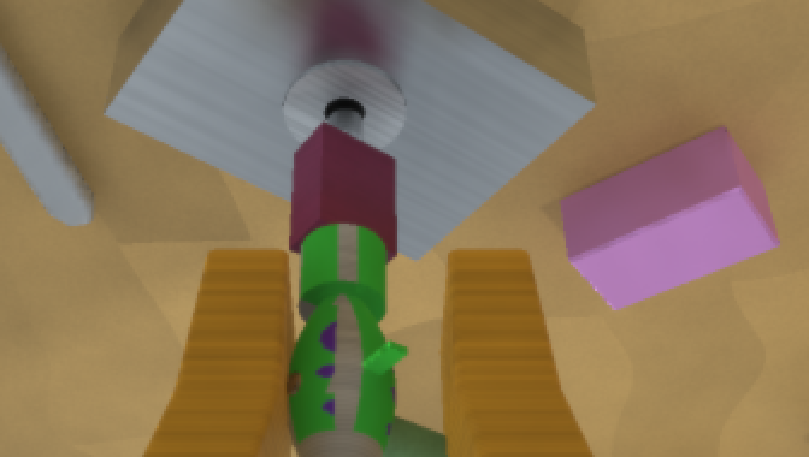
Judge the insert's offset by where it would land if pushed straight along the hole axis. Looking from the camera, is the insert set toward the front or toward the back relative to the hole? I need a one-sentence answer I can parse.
It is set toward the back.
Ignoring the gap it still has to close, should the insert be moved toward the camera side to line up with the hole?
Yes
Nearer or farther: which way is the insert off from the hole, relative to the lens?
Farther
